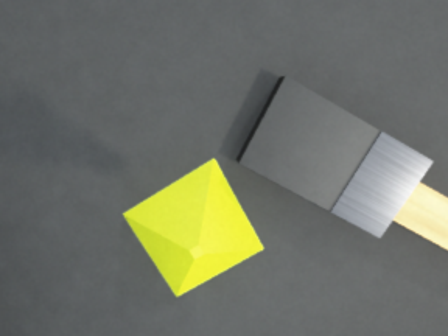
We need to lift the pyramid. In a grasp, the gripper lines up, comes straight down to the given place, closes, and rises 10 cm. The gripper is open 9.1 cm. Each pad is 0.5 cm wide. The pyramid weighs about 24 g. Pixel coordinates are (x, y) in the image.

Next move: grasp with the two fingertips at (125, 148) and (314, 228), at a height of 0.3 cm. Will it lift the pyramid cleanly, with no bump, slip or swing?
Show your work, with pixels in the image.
Way in: clear.
The fingers overlap it by 0.9 cm from their tips.
They meet a corner or a slope.
That's too steep for friction to hold.
Answer: No.
